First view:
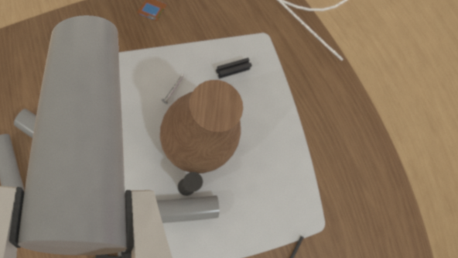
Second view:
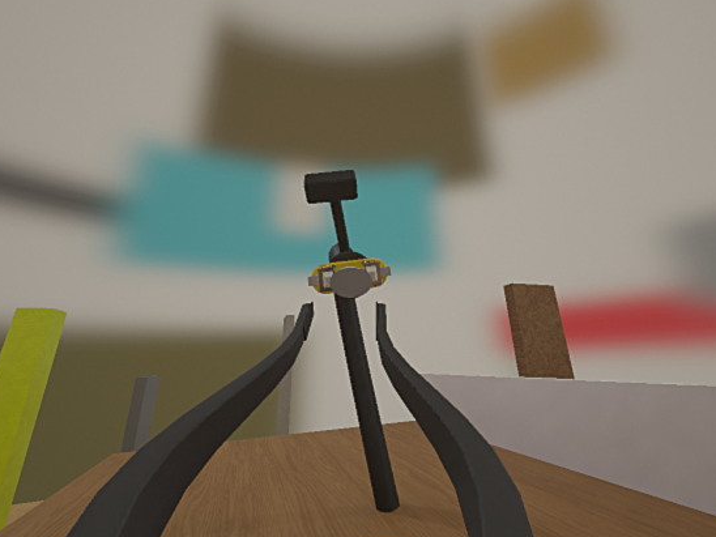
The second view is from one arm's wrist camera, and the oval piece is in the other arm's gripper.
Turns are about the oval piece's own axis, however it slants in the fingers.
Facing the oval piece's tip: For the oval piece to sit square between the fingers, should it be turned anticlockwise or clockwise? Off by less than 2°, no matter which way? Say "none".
Anticlockwise
